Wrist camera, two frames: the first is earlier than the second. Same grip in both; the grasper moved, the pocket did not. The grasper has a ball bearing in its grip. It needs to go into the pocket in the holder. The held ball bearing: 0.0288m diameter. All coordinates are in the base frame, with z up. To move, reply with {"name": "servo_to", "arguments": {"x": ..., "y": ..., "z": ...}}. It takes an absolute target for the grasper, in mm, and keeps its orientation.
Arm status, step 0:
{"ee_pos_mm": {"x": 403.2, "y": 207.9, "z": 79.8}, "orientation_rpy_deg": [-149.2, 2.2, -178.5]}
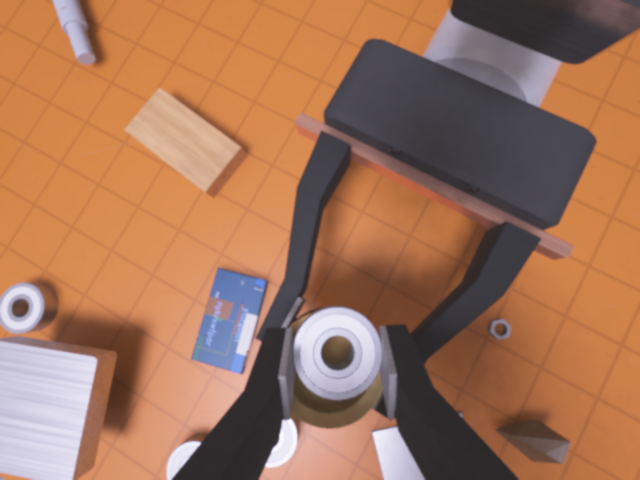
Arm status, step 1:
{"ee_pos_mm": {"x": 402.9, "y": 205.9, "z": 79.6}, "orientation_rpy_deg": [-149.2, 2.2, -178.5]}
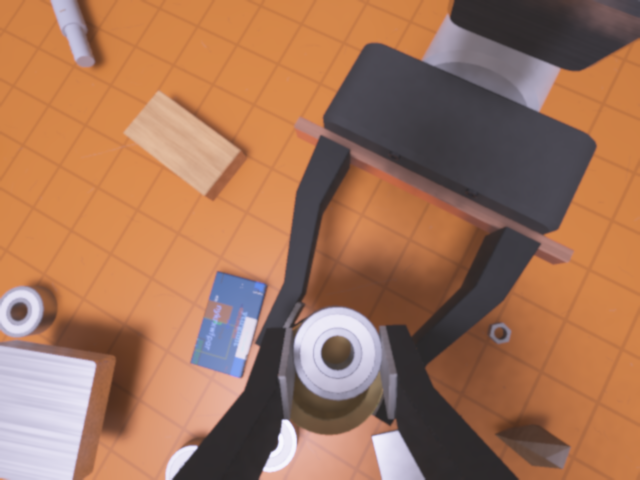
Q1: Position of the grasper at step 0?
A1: {"x": 403.2, "y": 207.9, "z": 79.8}
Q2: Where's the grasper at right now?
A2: {"x": 402.9, "y": 205.9, "z": 79.6}
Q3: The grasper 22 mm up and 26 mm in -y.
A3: {"name": "servo_to", "arguments": {"x": 402.9, "y": 179.9, "z": 101.6}}
